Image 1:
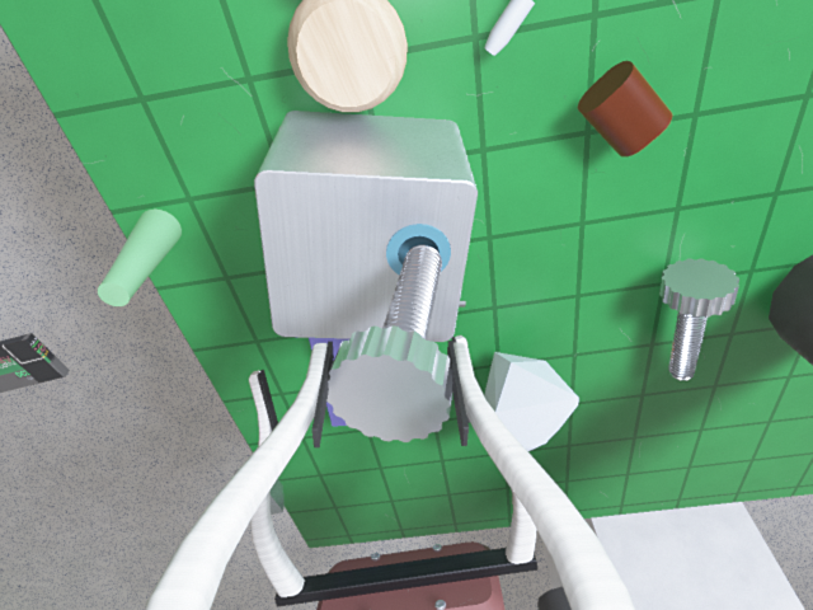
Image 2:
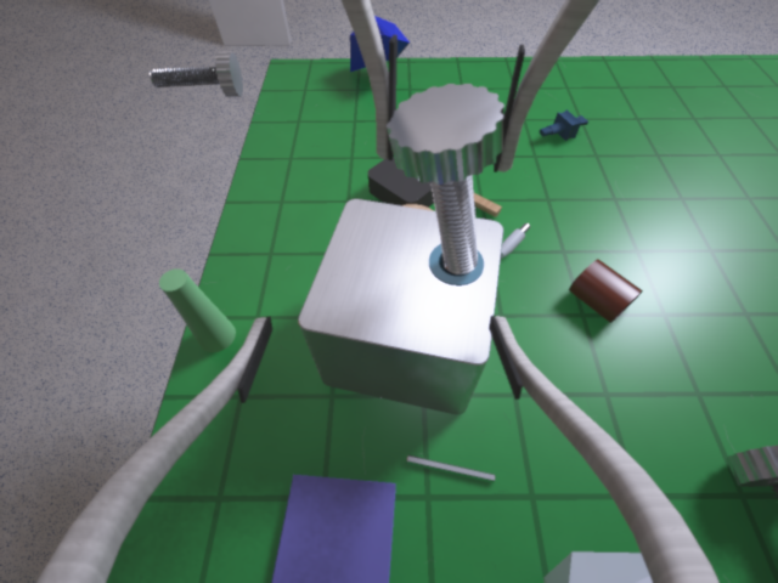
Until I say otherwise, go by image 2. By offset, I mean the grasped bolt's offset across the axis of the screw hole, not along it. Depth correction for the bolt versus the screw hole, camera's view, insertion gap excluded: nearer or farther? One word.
farther

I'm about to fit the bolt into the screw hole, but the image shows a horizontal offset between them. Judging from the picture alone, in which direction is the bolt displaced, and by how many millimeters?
Right, 2.2 mm.

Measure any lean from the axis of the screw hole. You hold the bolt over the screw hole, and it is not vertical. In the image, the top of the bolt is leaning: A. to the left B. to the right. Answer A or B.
A

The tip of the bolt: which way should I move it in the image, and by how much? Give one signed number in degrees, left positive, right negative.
11°
